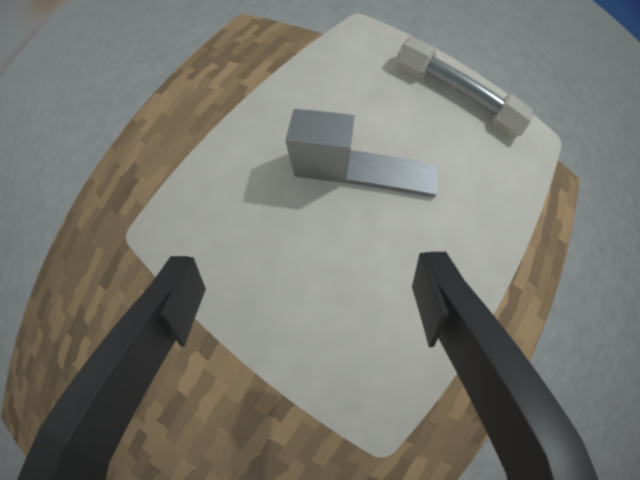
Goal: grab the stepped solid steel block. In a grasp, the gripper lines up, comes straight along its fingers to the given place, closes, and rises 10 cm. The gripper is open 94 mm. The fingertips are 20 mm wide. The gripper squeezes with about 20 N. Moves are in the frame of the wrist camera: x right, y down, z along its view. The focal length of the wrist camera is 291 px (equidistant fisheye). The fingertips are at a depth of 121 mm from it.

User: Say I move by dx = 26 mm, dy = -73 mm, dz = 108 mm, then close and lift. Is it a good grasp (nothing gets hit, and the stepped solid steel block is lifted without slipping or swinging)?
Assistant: No.

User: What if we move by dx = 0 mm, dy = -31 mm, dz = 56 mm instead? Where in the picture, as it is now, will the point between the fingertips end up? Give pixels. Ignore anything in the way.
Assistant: (309, 212)

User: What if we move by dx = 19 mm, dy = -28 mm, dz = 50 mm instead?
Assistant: (340, 215)

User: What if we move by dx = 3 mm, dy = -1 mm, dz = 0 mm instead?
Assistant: (312, 270)

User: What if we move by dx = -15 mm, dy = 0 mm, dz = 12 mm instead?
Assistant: (274, 270)
